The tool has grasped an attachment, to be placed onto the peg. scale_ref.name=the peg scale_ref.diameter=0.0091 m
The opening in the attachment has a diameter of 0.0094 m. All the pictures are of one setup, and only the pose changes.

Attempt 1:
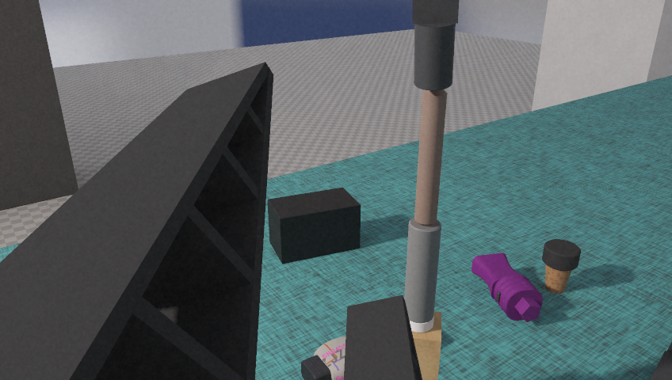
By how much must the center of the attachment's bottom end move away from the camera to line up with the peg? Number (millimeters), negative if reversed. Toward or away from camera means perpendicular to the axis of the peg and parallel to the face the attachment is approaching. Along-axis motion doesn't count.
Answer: 5.4

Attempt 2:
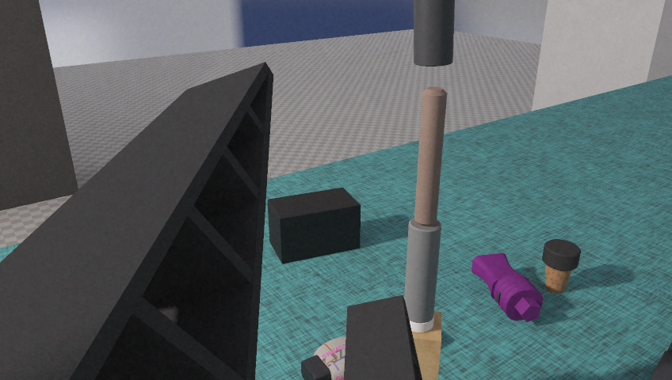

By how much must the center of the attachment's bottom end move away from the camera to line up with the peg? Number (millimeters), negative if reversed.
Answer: 5.9
